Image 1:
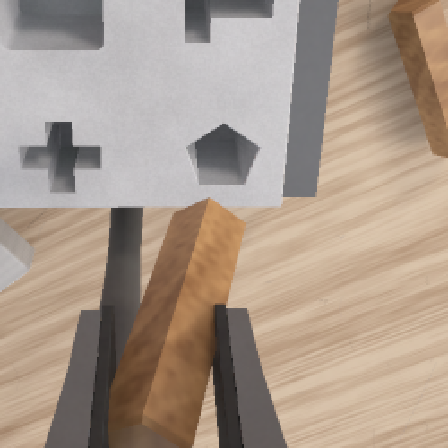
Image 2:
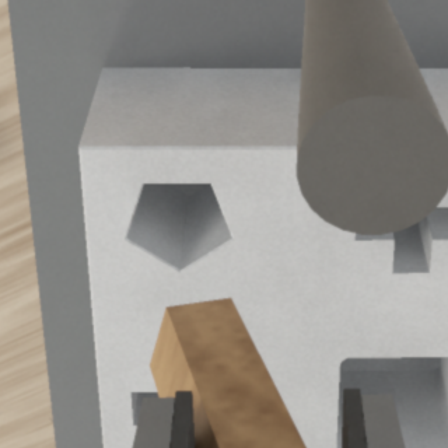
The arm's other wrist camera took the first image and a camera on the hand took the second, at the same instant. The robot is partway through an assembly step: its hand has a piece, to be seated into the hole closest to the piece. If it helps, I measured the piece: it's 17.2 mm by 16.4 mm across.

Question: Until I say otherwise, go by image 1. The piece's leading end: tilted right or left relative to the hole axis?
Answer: right
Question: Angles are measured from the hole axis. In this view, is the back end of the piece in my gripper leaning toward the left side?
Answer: Yes
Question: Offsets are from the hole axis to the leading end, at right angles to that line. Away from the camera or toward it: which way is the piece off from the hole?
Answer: toward
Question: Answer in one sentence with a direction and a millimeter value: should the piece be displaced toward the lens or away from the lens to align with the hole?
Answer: It should be displaced 1.8 mm away from the lens.
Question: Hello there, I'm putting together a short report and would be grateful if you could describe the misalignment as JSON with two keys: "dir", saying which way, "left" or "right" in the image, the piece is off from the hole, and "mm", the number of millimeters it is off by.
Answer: {"dir": "left", "mm": 5.3}
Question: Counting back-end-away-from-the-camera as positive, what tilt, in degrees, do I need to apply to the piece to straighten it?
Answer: -6 degrees
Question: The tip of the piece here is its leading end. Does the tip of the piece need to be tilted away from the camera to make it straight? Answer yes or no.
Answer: yes
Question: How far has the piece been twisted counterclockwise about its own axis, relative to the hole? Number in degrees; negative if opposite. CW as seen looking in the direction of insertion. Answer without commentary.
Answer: 1
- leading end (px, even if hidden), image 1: (210, 224)
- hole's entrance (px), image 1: (222, 158)
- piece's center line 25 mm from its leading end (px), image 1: (187, 301)
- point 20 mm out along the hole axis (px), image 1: (228, 196)
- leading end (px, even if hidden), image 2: (199, 339)
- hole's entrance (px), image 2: (178, 224)
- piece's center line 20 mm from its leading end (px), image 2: (226, 403)
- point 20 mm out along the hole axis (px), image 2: (171, 284)
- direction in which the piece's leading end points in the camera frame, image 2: [-0.26, -0.33, 0.91]
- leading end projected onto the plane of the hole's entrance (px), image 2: (208, 228)
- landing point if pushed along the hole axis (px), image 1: (202, 155)
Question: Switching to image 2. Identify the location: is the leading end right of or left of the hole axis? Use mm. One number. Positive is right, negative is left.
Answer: 5.6
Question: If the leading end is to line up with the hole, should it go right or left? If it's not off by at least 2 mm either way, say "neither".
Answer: left
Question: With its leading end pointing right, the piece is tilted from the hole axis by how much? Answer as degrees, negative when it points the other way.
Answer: -13
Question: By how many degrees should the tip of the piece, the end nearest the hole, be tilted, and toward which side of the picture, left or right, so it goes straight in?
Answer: 13° to the right
